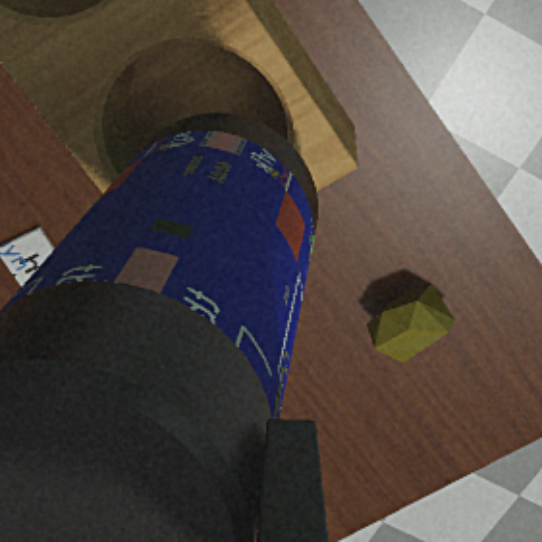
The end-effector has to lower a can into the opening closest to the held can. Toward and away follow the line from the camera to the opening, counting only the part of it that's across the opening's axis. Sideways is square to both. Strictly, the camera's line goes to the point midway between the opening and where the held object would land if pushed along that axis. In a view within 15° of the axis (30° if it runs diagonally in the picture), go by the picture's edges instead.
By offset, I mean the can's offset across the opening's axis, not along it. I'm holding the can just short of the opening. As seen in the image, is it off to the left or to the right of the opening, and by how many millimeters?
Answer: To the right, 15 mm
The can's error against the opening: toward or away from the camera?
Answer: Away
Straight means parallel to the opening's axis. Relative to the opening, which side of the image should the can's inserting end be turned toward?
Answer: Left
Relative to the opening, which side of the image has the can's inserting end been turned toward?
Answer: Right
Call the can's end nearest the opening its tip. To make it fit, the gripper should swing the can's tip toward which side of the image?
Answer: Left
